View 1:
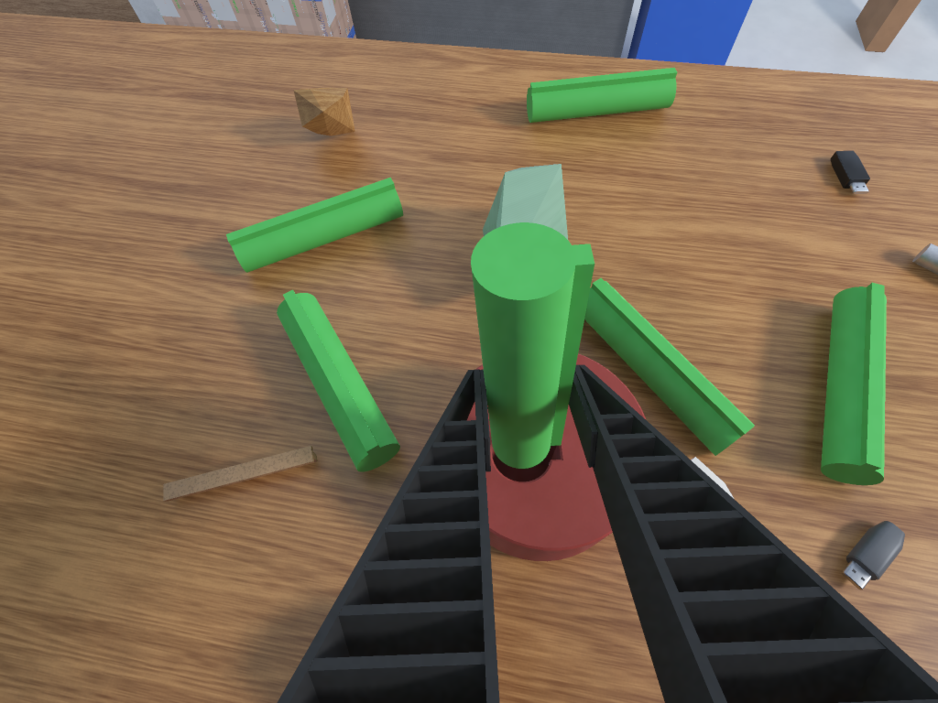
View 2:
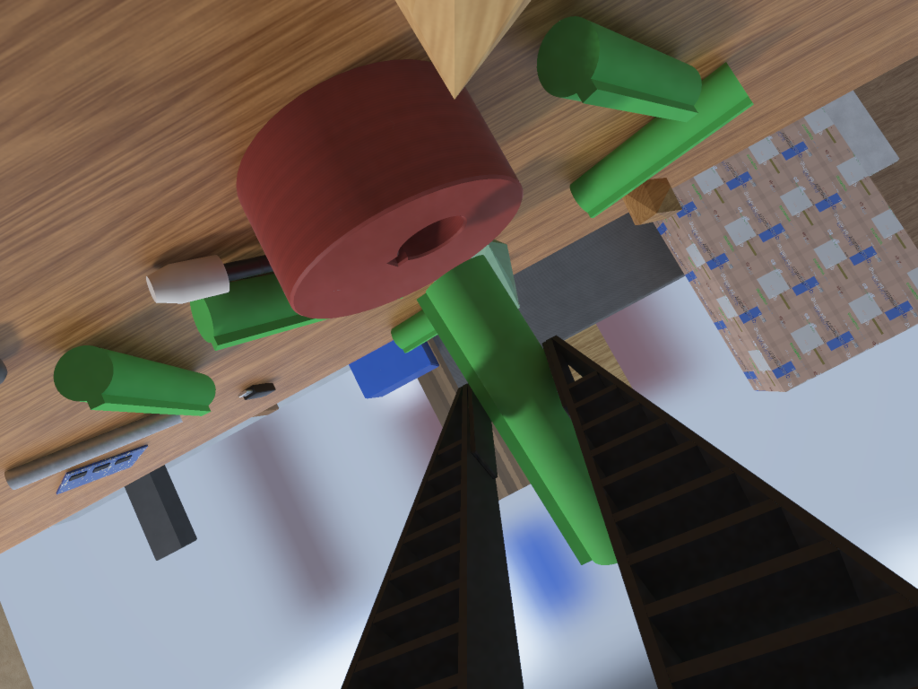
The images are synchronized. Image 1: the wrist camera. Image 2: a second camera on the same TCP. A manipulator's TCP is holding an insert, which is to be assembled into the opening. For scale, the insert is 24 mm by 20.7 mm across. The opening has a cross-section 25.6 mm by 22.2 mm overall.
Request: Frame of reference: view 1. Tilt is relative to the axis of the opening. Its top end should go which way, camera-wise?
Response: Toward the camera.
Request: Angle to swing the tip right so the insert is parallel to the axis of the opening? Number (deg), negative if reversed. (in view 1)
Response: -4
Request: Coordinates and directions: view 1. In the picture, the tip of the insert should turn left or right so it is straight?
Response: left
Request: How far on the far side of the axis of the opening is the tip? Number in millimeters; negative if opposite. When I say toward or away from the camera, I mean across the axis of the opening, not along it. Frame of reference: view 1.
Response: 0.0
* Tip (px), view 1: (521, 440)
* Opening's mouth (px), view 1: (521, 451)
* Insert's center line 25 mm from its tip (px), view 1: (521, 409)
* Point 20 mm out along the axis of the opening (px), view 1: (525, 434)
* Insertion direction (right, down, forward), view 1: [0.03, 0.47, 0.88]
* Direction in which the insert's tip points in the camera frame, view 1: [0.08, 0.54, 0.84]
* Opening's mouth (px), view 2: (432, 239)
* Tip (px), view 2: (455, 274)
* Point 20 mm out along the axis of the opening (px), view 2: (463, 296)
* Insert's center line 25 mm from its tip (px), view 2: (499, 345)
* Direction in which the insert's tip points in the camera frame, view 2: [-0.53, -0.85, 0.05]
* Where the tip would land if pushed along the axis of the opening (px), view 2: (435, 237)
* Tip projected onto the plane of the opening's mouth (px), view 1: (519, 451)
